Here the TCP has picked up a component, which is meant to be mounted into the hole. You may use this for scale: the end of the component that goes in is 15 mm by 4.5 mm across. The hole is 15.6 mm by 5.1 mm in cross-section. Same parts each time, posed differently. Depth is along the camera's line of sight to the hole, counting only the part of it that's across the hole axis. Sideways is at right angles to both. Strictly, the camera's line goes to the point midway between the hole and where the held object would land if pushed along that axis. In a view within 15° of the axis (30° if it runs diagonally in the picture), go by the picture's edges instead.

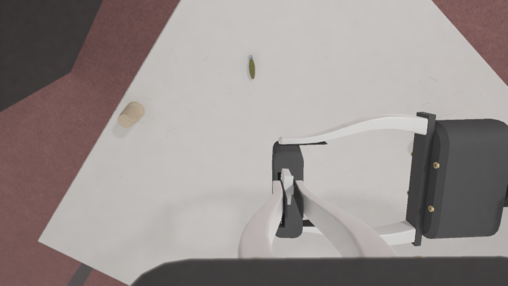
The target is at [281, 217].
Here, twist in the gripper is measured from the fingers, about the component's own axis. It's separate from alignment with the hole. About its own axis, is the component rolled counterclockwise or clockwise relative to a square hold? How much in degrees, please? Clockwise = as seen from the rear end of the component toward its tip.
clockwise, 6°

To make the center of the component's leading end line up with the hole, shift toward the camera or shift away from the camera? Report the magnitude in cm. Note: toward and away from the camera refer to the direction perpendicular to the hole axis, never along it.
away, 3.25 cm

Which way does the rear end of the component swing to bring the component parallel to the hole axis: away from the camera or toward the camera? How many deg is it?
away, 5°

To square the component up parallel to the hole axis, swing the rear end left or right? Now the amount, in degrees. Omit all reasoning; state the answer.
left, 4°
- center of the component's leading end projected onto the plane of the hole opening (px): [283, 173]
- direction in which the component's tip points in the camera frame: [0.02, -0.13, 0.99]

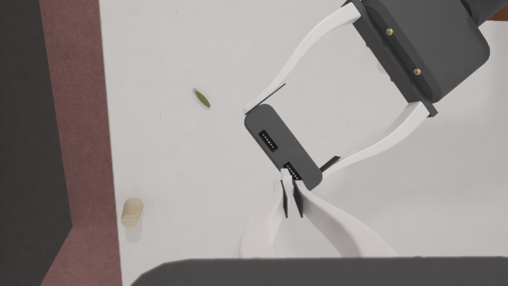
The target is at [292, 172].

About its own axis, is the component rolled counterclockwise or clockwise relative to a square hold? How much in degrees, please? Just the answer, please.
clockwise, 1°

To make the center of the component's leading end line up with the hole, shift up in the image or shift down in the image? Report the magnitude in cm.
up, 0.44 cm

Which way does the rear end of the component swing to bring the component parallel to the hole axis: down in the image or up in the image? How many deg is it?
up, 2°

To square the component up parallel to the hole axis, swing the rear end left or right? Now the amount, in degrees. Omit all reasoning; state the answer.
right, 2°
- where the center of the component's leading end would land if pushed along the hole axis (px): [284, 179]
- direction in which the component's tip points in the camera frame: [0.02, -0.13, 0.99]

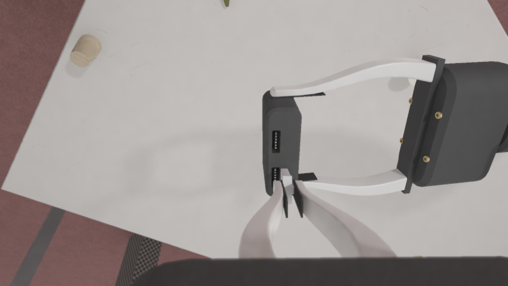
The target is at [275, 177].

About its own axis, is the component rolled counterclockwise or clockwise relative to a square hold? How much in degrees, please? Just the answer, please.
0°

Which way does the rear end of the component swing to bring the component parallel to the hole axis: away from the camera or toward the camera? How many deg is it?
away, 19°
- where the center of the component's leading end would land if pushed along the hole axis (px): [283, 177]
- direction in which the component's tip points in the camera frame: [0.02, -0.13, 0.99]

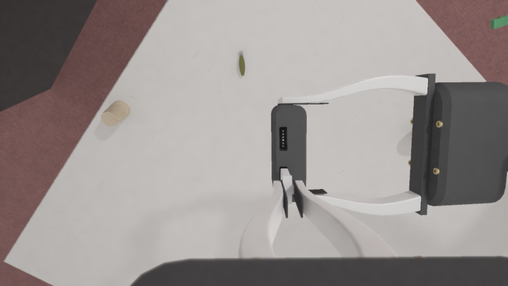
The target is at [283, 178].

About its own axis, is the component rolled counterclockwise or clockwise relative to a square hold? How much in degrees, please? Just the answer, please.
0°

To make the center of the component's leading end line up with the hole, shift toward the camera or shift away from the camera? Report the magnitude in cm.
0.00 cm

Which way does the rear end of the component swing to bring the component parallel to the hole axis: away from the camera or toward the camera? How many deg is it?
0°

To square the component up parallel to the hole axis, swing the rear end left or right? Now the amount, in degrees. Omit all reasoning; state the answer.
0°
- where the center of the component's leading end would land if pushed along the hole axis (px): [283, 178]
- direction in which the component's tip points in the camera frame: [0.02, -0.13, 0.99]

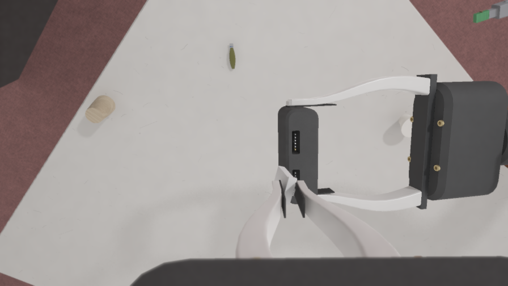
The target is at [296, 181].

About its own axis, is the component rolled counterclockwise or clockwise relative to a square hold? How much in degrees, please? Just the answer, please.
clockwise, 16°

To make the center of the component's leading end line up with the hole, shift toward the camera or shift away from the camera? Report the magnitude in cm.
away, 1.03 cm

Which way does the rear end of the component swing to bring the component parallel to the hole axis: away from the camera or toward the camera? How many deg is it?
toward, 7°

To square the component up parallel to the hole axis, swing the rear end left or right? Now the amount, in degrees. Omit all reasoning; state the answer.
left, 4°
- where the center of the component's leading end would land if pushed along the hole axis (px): [277, 174]
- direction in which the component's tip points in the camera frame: [-0.19, -0.25, 0.95]

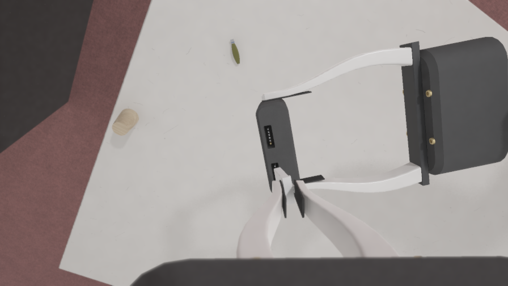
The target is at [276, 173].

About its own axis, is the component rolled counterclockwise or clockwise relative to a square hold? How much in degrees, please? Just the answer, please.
counterclockwise, 10°

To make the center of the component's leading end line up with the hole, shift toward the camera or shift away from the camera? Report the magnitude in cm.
away, 0.03 cm

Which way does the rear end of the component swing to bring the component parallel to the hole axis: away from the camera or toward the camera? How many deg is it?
away, 1°

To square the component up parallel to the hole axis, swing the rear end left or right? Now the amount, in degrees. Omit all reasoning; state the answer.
left, 13°
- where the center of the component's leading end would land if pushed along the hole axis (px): [278, 173]
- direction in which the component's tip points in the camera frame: [-0.16, -0.18, 0.97]
